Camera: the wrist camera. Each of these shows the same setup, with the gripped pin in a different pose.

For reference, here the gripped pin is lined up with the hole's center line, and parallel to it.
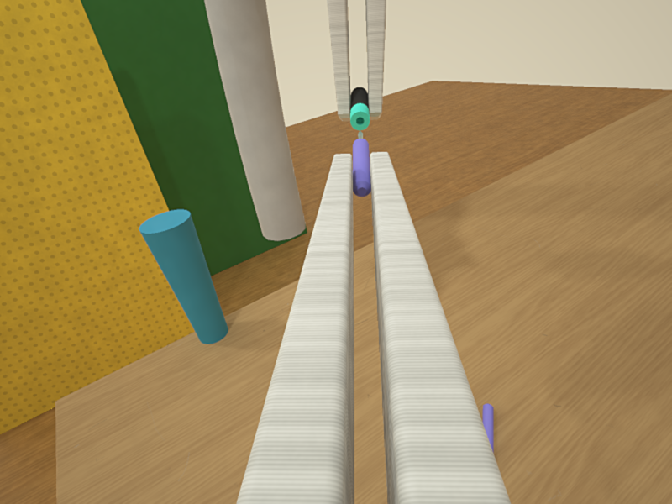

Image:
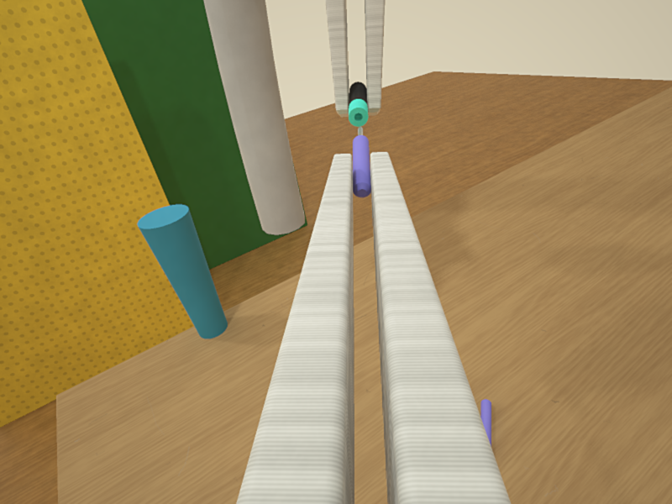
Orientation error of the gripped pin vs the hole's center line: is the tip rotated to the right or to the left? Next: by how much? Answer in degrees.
0°
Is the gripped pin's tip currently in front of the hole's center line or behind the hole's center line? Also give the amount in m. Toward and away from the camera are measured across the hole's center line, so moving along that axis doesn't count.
0.0002 m in front
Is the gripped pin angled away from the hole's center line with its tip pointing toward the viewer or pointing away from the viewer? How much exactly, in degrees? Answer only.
2° toward
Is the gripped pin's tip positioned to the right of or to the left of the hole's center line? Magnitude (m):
0.0008 m right
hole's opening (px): (358, 117)
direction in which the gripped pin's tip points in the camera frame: [0.03, -0.69, 0.72]

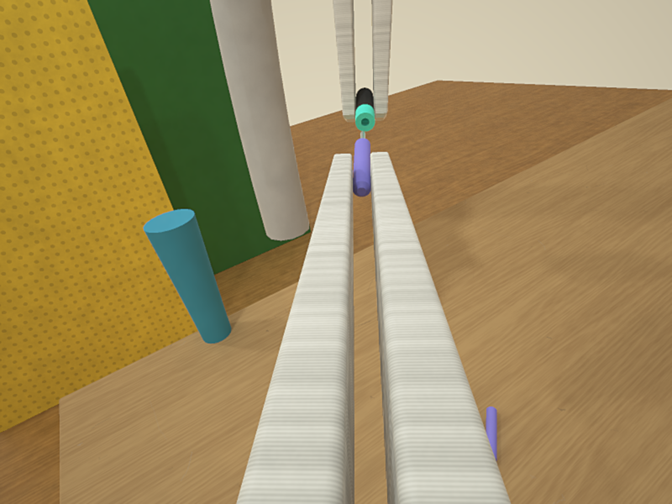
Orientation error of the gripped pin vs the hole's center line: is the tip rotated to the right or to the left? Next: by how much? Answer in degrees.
1° right
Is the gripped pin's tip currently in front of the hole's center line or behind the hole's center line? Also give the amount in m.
0.0003 m in front
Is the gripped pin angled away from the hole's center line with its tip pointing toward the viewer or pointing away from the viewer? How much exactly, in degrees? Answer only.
0°
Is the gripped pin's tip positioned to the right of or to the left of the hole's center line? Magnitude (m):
0.0011 m left
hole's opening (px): (365, 122)
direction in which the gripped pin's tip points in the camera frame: [0.06, -0.65, 0.76]

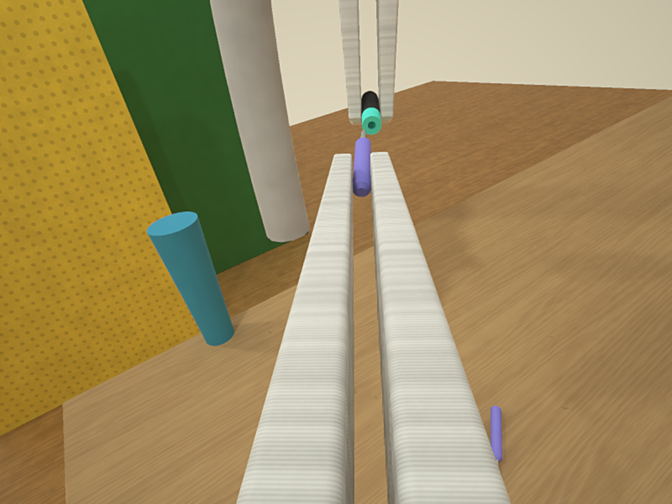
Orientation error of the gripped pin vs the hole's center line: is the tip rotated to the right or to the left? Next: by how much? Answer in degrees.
2° right
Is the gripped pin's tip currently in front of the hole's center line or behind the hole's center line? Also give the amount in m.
0.0031 m in front
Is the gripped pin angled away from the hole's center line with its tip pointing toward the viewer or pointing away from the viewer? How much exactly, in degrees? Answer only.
1° toward
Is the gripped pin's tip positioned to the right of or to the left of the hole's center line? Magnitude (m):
0.0039 m left
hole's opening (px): (371, 125)
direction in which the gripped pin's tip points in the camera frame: [0.07, -0.66, 0.75]

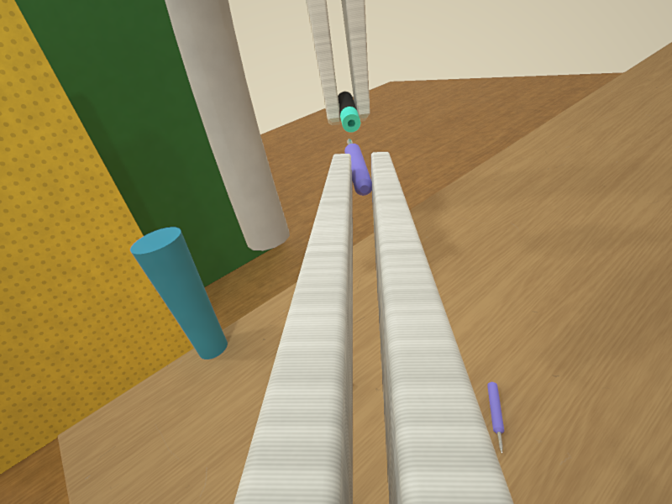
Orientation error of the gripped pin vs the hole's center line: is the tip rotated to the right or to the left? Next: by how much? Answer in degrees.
1° left
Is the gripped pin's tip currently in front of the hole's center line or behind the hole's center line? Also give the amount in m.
0.0015 m in front
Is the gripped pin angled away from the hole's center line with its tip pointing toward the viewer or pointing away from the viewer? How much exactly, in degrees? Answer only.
4° away
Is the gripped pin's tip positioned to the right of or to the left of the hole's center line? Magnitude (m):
0.0031 m left
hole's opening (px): (351, 123)
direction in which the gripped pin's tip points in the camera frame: [-0.08, -0.58, 0.81]
